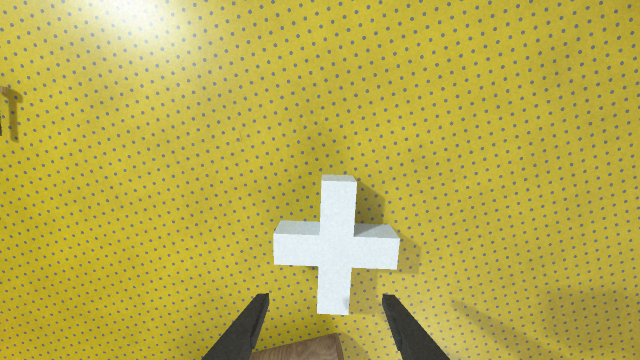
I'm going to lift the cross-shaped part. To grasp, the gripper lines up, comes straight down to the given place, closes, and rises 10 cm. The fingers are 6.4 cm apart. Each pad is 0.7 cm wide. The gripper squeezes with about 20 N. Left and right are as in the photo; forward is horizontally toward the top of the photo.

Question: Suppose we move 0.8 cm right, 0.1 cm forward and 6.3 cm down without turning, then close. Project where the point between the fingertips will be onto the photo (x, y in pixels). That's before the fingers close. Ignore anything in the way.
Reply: (334, 245)

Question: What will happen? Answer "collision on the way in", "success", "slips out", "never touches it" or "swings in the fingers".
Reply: collision on the way in

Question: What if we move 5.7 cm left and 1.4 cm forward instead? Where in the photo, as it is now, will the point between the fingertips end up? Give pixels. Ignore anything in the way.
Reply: (224, 275)

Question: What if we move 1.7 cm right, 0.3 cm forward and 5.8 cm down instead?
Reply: (346, 246)

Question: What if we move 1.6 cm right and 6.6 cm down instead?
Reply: (343, 244)

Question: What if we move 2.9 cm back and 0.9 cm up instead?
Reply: (325, 355)

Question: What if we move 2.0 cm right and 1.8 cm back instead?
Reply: (360, 325)

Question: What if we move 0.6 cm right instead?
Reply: (335, 298)

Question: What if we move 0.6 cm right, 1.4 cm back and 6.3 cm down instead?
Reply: (332, 261)

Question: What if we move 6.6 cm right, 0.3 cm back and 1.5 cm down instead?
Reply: (431, 288)
